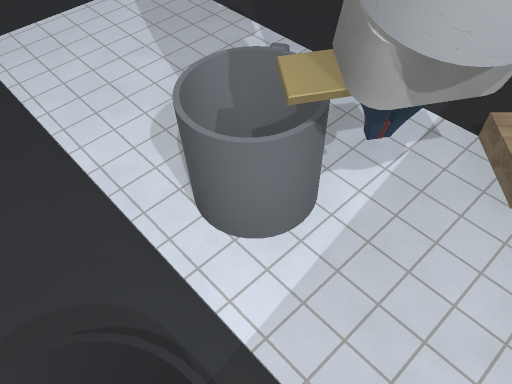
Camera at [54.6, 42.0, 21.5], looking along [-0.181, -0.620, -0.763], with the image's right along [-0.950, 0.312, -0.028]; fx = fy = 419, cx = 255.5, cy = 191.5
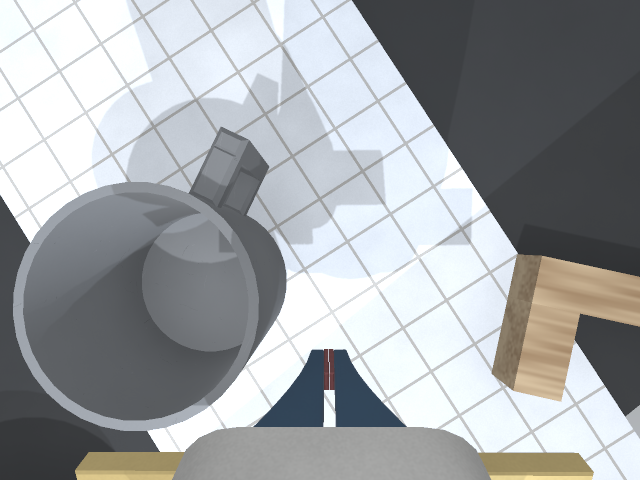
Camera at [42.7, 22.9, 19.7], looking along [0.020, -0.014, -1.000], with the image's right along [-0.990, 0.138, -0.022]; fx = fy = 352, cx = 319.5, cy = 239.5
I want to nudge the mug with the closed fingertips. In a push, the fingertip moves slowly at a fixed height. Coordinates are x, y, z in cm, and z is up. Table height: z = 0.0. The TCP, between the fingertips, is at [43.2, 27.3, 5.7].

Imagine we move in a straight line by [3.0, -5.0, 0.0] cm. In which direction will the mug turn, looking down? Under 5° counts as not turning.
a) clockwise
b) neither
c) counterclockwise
c

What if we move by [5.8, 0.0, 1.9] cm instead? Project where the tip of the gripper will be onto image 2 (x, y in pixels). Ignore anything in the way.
[162, 396]

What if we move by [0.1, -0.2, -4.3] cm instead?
[326, 325]

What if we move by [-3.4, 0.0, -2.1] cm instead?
[403, 331]

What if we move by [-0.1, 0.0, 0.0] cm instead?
[330, 356]

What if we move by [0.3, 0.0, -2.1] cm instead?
[323, 342]

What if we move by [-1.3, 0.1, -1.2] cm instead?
[358, 346]

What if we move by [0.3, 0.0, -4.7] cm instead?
[323, 328]

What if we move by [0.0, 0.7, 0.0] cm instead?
[331, 372]
